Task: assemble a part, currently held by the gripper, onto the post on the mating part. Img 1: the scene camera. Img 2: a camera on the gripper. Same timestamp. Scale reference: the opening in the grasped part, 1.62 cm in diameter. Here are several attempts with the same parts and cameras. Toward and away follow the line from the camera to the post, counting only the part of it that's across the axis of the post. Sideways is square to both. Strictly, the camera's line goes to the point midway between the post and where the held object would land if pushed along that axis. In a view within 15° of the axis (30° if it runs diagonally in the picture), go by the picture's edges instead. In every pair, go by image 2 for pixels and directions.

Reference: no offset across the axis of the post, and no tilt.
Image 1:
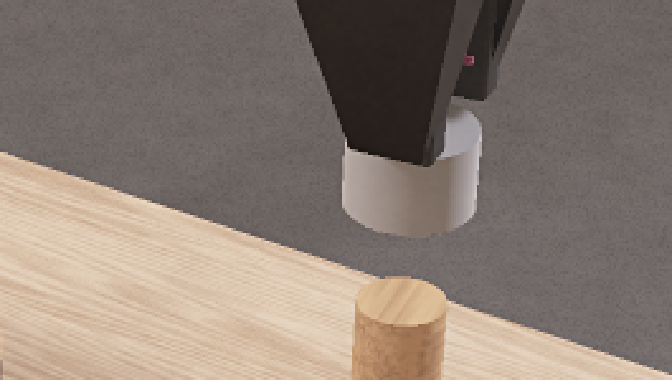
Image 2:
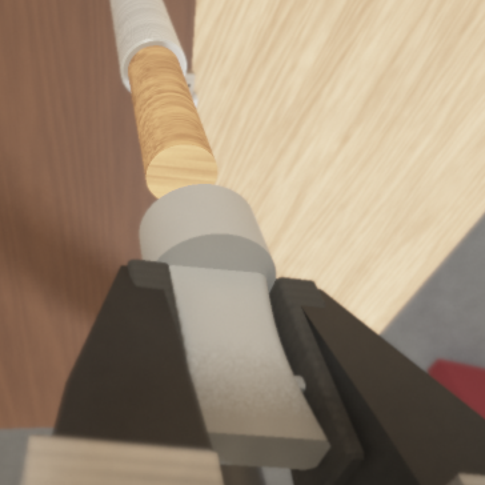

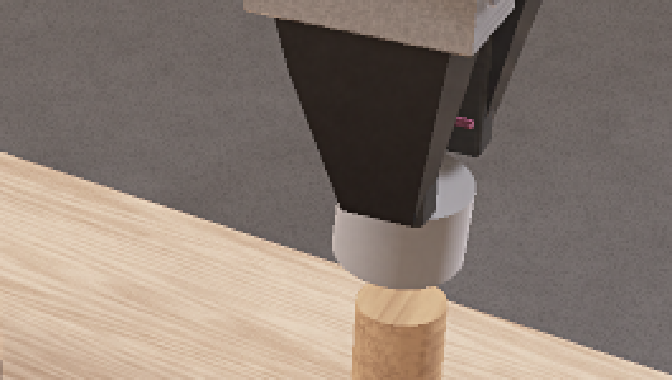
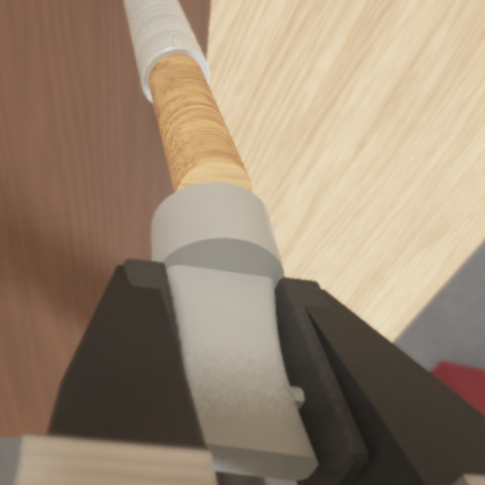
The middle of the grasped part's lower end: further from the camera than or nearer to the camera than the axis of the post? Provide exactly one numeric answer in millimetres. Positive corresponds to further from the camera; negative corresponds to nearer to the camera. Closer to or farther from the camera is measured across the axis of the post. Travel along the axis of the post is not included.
-1.7

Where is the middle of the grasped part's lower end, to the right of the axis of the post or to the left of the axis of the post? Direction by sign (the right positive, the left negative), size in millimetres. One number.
-2.6

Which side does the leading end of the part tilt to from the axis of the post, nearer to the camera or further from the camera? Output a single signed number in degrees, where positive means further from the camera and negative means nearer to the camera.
-3

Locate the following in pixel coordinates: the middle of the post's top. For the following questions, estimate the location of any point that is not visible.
[213, 193]

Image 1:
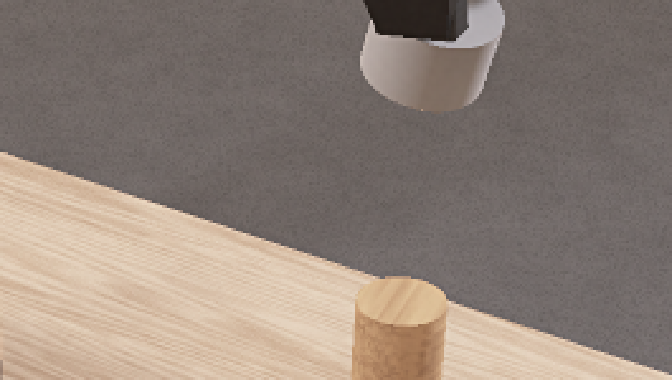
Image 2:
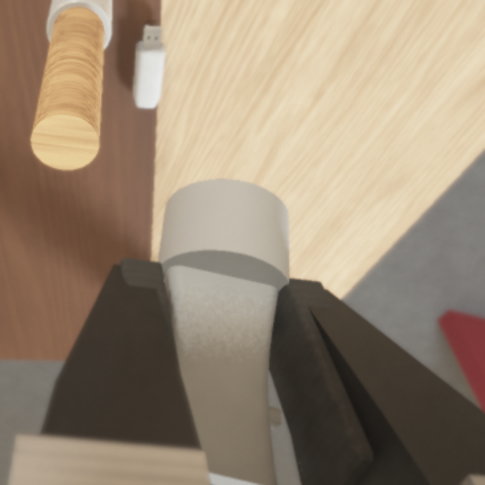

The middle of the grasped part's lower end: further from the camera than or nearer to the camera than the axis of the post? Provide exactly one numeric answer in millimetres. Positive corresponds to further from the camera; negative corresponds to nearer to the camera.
-2.3

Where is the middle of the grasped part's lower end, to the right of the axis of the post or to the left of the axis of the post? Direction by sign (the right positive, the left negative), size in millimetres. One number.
30.6

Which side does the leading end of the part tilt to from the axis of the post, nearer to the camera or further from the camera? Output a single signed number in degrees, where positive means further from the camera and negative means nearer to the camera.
-12

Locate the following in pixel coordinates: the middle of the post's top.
[65, 143]

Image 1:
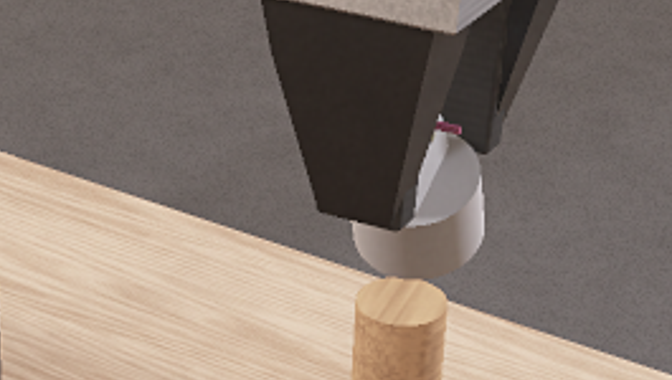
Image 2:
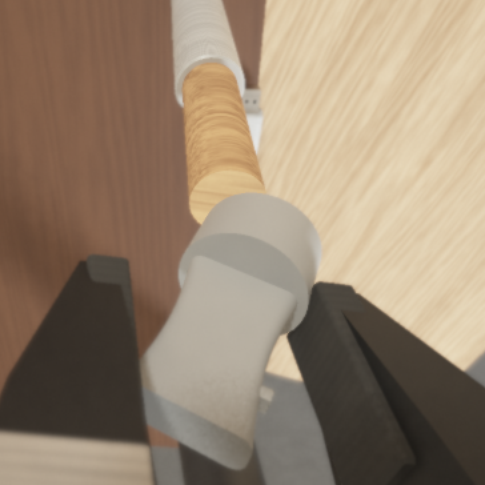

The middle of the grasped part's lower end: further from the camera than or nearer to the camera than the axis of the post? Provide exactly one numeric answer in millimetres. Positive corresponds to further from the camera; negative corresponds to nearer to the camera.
2.4

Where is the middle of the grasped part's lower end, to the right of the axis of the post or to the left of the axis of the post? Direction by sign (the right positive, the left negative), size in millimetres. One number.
4.3

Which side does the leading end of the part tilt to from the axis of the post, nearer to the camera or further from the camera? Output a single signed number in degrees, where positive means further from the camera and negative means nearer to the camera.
9

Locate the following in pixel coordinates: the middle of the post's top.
[227, 202]
